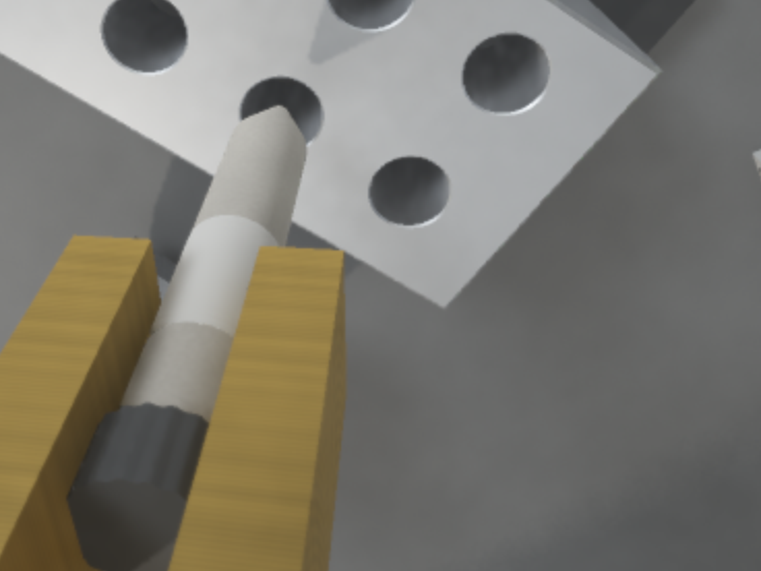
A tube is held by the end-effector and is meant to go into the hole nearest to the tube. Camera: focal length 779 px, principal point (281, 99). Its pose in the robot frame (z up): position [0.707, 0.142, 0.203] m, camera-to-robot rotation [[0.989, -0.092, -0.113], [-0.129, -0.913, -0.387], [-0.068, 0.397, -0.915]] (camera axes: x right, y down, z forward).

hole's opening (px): (281, 115)
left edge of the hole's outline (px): (241, 109)
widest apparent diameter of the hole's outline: 82 px
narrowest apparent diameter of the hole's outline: 74 px
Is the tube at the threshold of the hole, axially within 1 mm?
no
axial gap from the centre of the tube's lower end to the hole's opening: 9 mm
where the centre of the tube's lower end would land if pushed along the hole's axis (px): (282, 95)
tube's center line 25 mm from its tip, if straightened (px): (268, 178)
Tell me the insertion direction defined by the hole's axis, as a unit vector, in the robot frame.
[0.00, 0.00, -1.00]
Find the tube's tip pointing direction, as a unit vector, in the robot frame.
[0.10, 0.07, -0.99]
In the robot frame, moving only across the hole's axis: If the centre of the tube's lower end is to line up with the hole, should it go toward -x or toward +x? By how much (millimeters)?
-x, 1 mm
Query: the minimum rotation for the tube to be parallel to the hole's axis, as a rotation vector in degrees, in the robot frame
[-4, 6, 0]
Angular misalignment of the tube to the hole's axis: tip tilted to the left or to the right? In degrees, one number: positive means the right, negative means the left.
4
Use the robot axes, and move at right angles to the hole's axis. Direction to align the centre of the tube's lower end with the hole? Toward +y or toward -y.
-y
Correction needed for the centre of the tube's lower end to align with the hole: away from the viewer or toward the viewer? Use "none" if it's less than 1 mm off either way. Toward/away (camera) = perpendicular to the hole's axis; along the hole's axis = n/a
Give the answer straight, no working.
away
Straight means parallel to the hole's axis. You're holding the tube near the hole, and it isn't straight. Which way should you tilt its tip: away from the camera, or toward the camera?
away
